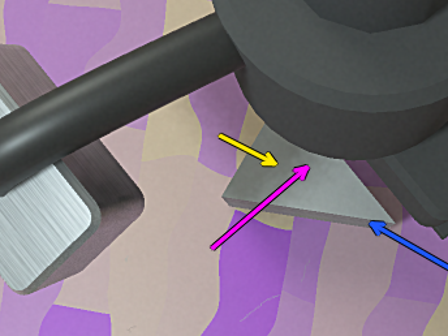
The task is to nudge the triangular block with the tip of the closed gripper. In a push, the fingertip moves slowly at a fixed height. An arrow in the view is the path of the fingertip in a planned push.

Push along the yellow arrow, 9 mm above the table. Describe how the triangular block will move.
It slides along with almost no turn.
